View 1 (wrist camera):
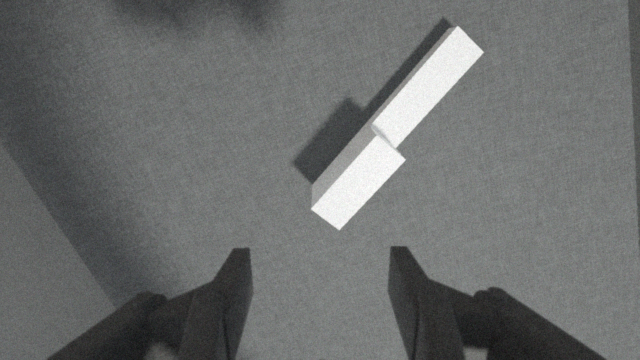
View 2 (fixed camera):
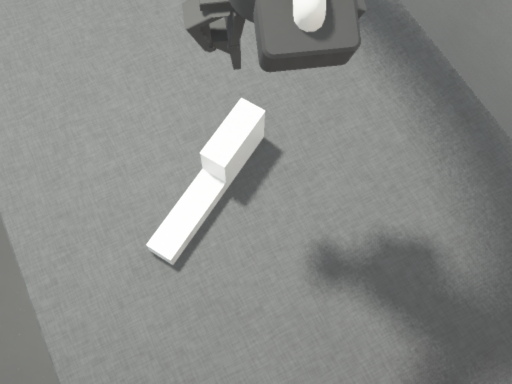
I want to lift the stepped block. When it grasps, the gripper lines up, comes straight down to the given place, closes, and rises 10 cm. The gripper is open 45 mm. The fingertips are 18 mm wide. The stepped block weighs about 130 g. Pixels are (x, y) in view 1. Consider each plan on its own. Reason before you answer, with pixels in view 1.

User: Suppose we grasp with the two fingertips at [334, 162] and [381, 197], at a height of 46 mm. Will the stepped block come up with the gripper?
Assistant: Way in: clear.
The fingers overlap it by 5 mm from their tips.
Width at the pads: 27 mm
Once gripped, the pads press on it head-on.
Weight: about 130 g
Center of mass: [374, 148], 23 mm horizontally from the middle of where it's gripped
The pads can hold that.
Answer: Yes

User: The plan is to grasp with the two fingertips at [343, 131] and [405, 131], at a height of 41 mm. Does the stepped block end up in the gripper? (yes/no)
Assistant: Way in: clear.
The fingers overlap it by 10 mm from their tips.
They meet a corner or a slope.
That's too steep for friction to hold.
Answer: no

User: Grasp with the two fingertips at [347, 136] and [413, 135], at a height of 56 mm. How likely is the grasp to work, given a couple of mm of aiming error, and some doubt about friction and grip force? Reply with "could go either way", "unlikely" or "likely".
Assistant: Way in: clear.
Between the pads: nothing. They close 5 mm short of it.
Answer: unlikely

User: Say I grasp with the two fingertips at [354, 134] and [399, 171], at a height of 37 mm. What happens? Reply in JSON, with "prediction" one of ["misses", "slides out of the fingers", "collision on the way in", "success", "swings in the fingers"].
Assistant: Way in: clear.
The fingers overlap it by 15 mm from their tips.
Width at the pads: 27 mm
Once gripped, the pads press on it head-on.
Weight: about 130 g
Center of mass: [374, 148], 1 mm horizontally from the middle of where it's gripped
The pads can hold that.
Answer: {"prediction": "success"}

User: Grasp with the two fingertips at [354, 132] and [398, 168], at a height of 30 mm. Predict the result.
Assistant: Way in: clear.
The fingers overlap it by 21 mm from their tips.
Width at the pads: 26 mm
Once gripped, the pads press on it head-on.
Weight: about 130 g
Center of mass: [374, 148], 1 mm horizontally from the middle of where it's gripped
The pads can hold that.
Answer: It's held firmly, and lifts cleanly.

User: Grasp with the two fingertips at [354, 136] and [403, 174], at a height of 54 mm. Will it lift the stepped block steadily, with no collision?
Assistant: Way in: clear.
Between the pads: nothing. They close 2 mm short of it.
Answer: No

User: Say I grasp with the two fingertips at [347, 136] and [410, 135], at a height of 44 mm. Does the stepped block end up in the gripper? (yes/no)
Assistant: Way in: clear.
The fingers overlap it by 7 mm from their tips.
They meet a corner or a slope.
That's too steep for friction to hold.
Answer: no

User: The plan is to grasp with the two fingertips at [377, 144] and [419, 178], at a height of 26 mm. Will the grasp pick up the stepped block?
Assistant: Way in: a finger hits the stepped block at [374, 162].
Answer: No
